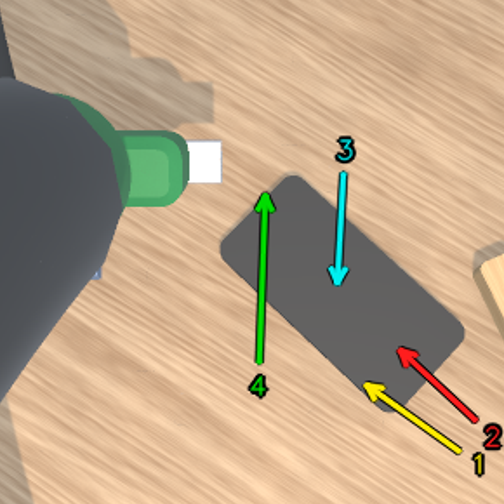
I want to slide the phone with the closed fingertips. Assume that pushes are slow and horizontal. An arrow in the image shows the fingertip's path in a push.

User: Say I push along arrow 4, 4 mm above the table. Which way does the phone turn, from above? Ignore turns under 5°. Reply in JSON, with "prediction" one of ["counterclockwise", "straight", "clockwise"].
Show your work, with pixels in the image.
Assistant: The push goes from [259, 361] to [265, 196].
In the image, it goes mostly up.
The center of mass is at [340, 291].
The push's line passes left of the center of mass.
Pushing up, left of the center of mass, turns it clockwise.
Answer: {"prediction": "clockwise"}
